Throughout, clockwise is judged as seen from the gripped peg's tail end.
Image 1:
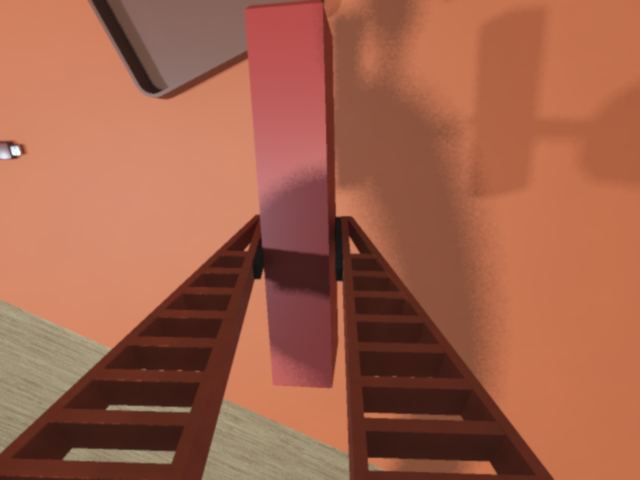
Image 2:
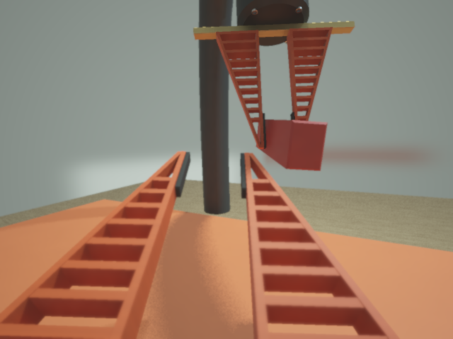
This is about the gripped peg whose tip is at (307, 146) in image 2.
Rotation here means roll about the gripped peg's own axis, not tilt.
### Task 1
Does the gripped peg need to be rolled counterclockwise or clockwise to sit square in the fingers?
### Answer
clockwise
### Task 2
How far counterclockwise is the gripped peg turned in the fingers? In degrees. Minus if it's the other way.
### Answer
6
